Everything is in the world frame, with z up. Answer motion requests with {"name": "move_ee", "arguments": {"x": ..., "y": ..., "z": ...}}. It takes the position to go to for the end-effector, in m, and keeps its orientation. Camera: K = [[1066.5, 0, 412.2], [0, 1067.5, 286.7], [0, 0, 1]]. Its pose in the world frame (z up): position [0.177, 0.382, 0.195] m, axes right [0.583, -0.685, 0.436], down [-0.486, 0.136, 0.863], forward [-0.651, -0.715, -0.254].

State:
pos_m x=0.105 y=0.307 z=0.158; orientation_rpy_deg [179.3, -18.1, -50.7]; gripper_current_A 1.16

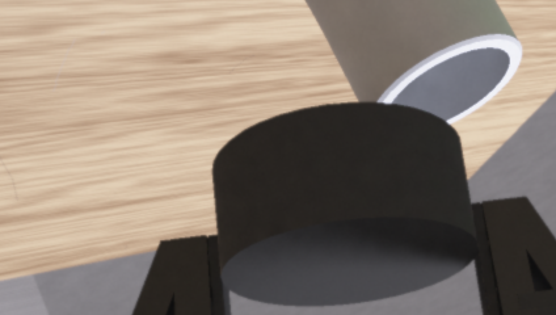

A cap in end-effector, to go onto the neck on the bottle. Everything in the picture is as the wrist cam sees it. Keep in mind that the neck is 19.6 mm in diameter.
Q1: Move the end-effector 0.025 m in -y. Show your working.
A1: Now at x=0.105 y=0.307 z=0.158
Move by x=0.000 y=-0.025 z=0.000
x: 0.105 + 0.000 = 0.105
y: 0.307 - 0.025 = 0.282
z: 0.158 + 0.000 = 0.158
Answer: {"name": "move_ee", "arguments": {"x": 0.105, "y": 0.282, "z": 0.158}}
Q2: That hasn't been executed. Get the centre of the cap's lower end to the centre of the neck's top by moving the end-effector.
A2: {"name": "move_ee", "arguments": {"x": 0.108, "y": 0.288, "z": 0.151}}
